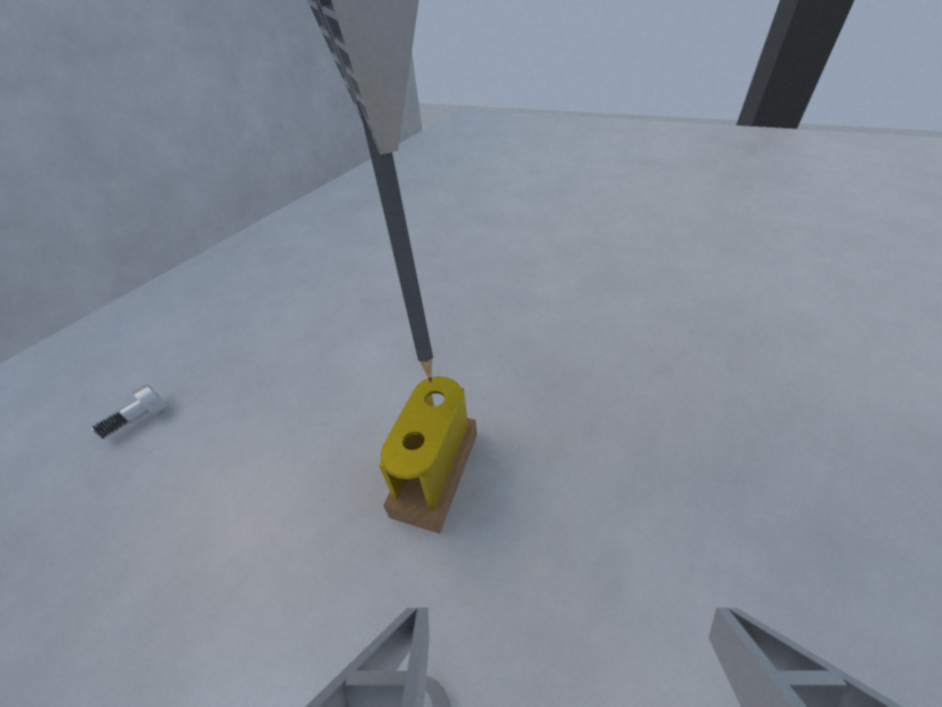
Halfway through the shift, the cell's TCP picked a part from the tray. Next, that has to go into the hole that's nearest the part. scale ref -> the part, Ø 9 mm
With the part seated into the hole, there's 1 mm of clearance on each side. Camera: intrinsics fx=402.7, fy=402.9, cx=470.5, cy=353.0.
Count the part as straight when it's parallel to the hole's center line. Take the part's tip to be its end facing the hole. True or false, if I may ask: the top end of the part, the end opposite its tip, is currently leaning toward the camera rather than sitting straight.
False
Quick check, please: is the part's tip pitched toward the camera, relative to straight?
Yes
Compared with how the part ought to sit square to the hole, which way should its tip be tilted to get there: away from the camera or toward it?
Away from the camera
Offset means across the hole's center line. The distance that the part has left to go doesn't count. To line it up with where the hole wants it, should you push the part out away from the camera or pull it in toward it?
Pull in
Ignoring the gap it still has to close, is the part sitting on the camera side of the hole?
No
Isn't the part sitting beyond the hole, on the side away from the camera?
Yes
